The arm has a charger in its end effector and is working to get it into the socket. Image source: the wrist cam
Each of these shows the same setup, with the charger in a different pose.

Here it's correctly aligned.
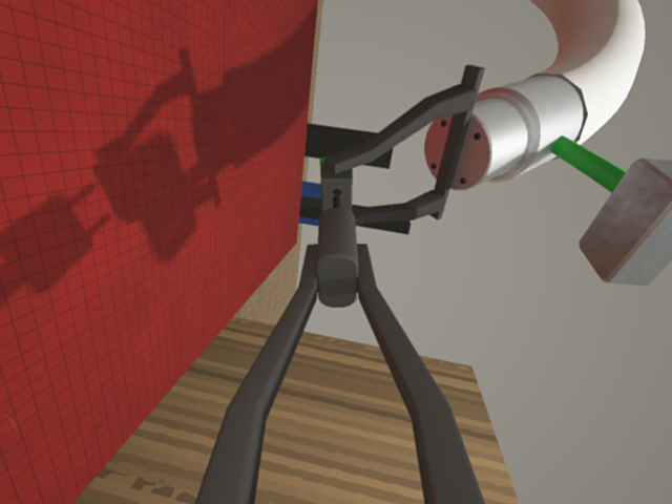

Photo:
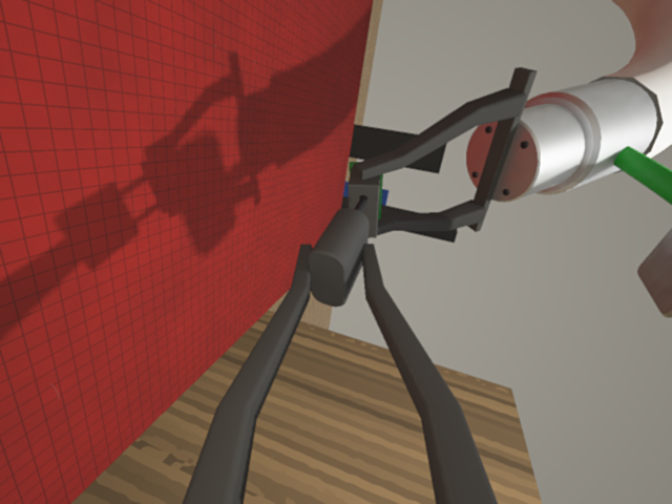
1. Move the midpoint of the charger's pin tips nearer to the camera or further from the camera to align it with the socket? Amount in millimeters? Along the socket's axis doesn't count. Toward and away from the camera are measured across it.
nearer, 0.1 mm
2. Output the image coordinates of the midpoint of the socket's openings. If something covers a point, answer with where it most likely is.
(362, 213)
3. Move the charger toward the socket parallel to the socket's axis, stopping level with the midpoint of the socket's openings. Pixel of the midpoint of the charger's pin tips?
(363, 213)

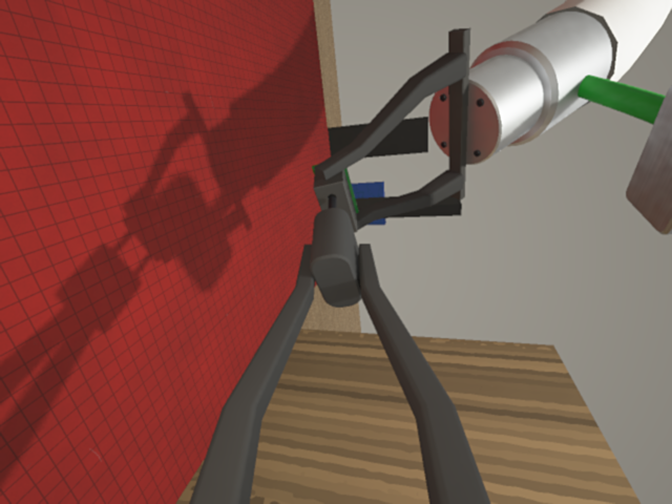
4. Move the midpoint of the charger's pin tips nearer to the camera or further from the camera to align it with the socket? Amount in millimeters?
nearer, 0.1 mm
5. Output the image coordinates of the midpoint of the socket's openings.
(336, 211)
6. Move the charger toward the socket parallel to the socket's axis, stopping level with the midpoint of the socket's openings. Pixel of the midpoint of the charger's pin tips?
(337, 211)
